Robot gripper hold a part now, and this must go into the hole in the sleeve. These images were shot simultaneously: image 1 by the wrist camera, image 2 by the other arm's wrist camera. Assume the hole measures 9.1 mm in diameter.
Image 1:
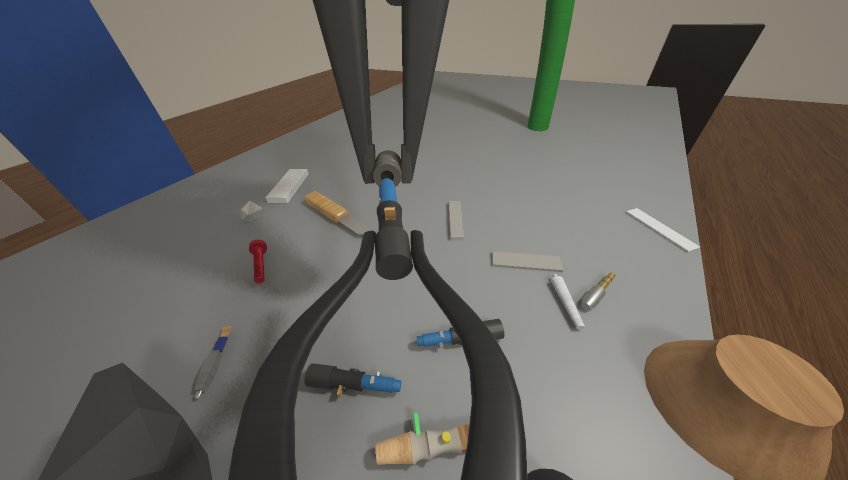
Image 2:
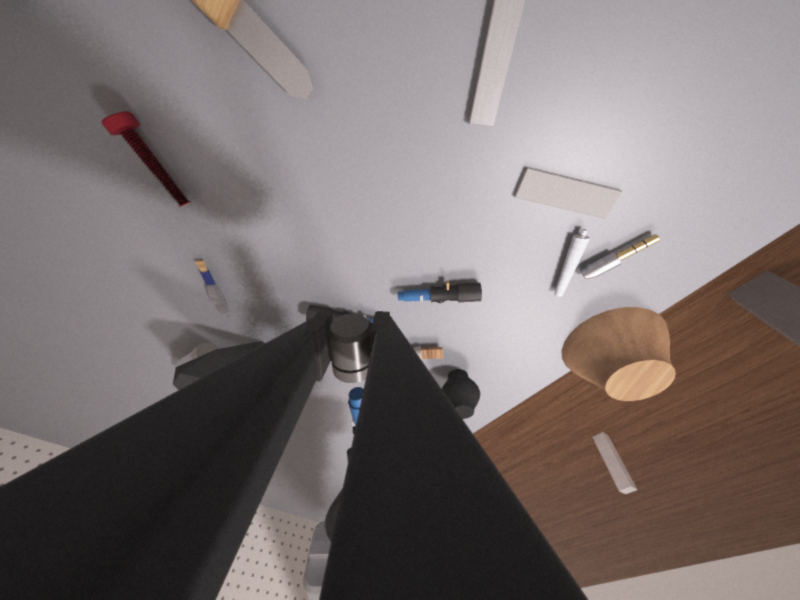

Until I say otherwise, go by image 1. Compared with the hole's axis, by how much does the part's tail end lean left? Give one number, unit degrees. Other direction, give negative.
-5
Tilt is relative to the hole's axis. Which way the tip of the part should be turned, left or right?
It should be turned to the right.
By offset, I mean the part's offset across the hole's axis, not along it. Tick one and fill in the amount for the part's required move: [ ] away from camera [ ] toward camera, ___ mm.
Away from camera, 2.5 mm
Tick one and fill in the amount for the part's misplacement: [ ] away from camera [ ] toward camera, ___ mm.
Toward camera, 2.5 mm
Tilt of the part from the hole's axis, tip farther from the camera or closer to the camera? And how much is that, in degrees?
closer, 3 degrees
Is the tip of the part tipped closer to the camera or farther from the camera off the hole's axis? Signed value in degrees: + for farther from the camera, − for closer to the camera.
-3
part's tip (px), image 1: (386, 183)
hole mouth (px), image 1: (387, 176)
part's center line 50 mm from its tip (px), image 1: (391, 235)
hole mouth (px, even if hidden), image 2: (354, 367)
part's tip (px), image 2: (356, 393)
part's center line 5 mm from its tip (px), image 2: (358, 400)
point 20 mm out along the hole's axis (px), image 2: (357, 396)
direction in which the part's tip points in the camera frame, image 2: [-0.08, -0.81, -0.59]
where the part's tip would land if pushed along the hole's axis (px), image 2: (354, 371)
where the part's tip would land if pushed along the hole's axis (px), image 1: (387, 173)
